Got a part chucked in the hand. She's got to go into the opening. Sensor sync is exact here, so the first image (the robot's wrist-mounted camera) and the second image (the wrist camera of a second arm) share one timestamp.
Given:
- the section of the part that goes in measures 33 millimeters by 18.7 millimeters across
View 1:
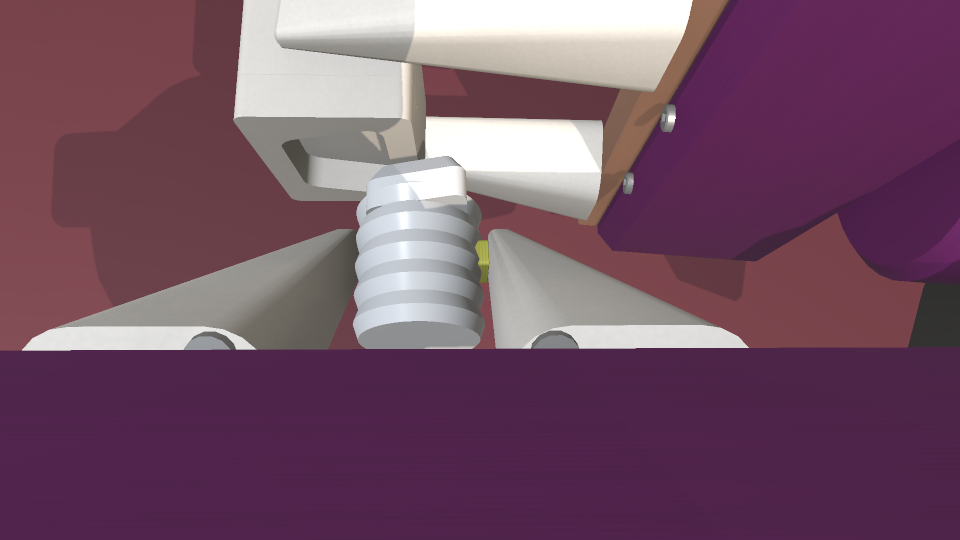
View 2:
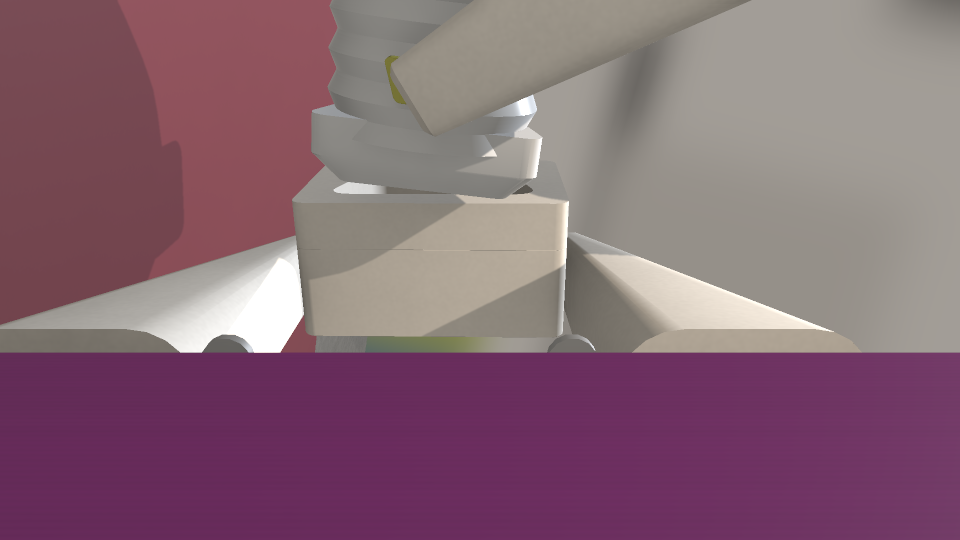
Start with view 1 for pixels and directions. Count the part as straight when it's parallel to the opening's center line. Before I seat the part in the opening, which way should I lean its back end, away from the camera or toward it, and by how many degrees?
Away from the camera, by 7 degrees.
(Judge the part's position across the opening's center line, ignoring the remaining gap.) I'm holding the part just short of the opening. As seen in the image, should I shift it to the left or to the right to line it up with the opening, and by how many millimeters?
To the left, 15.6 mm
